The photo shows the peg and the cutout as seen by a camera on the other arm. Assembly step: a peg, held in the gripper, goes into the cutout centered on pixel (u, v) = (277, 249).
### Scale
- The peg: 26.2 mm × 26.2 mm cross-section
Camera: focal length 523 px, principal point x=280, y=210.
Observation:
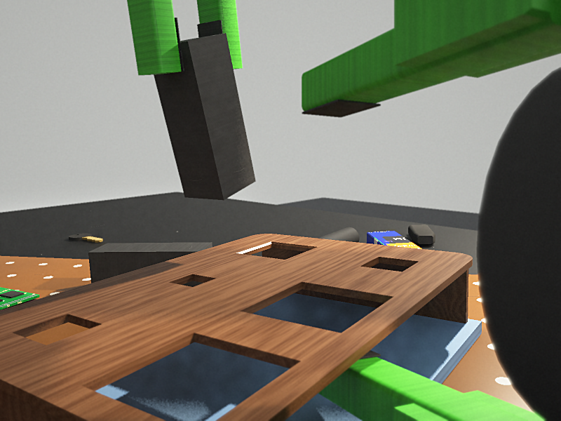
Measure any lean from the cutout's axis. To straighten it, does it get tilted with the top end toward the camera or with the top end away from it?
Top away
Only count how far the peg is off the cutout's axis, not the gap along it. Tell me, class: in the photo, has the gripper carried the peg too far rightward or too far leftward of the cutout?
It has carried it too far leftward.
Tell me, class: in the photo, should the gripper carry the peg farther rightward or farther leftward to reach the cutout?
It should carry it farther rightward.
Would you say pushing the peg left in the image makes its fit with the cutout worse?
Yes
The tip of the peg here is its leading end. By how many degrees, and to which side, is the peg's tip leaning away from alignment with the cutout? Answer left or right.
9 degrees, right
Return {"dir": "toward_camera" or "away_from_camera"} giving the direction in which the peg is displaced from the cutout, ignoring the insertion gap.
{"dir": "away_from_camera"}
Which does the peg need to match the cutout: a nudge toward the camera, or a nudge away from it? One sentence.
It needs a nudge toward the camera.
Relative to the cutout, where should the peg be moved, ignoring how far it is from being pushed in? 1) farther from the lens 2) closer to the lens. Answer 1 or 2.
2
